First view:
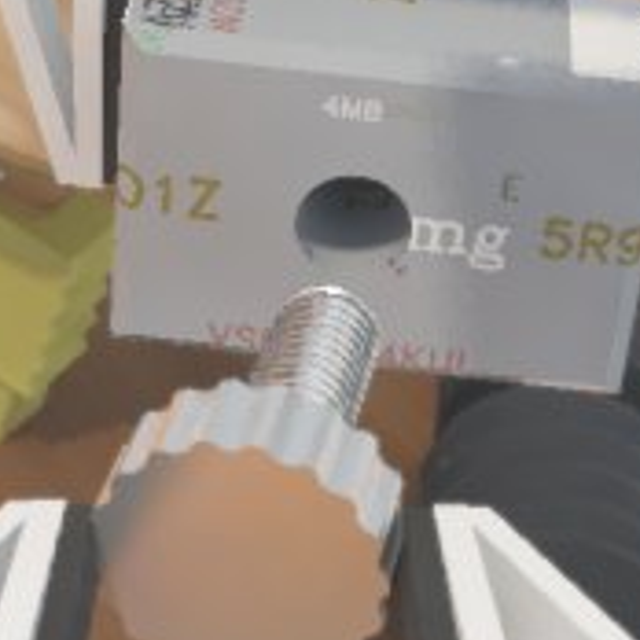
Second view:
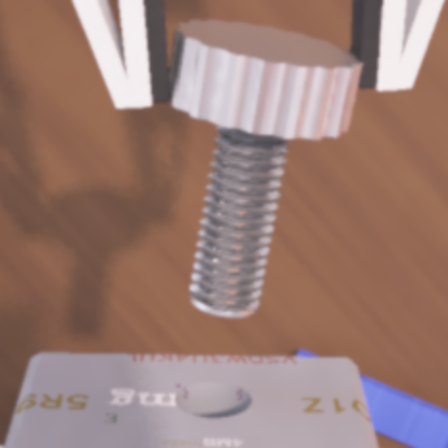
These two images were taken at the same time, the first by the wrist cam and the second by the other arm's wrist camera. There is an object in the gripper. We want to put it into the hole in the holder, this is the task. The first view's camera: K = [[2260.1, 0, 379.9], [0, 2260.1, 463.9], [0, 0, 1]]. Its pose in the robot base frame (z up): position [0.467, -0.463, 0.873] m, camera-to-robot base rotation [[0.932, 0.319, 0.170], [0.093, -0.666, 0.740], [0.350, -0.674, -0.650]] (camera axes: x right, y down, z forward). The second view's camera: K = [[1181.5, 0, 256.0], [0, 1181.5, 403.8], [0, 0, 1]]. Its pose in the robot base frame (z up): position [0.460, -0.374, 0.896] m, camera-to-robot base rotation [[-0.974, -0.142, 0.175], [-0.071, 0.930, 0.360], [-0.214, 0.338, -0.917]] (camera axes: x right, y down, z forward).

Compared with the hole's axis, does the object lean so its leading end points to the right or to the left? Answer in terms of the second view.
Left

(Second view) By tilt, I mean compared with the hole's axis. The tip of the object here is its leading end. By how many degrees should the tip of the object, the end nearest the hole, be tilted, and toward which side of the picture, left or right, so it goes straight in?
8° to the right

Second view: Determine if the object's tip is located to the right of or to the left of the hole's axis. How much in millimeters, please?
0.9 mm right

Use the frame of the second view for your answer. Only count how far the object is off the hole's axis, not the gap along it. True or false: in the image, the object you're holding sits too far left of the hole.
False

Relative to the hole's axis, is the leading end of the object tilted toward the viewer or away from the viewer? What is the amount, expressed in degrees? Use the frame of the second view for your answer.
0°

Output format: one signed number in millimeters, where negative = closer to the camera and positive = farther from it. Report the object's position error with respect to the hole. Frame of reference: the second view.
2.4

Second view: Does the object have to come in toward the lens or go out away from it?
in

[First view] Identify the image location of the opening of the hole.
[353, 227]

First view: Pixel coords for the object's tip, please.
[329, 330]

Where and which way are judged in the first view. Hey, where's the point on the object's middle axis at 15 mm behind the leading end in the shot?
[284, 446]

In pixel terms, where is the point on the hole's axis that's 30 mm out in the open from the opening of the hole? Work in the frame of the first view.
[328, 460]

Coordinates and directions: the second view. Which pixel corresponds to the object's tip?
[223, 303]

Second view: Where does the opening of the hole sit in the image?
[213, 399]

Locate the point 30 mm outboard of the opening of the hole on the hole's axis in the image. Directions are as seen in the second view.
[219, 139]

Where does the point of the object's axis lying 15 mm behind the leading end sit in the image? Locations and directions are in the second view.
[246, 174]

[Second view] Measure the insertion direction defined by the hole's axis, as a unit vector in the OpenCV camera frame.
[-0.04, 0.89, 0.46]

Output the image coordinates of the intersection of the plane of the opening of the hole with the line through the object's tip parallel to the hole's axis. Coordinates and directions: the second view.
[220, 390]

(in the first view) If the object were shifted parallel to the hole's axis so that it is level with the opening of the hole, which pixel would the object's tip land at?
[338, 253]
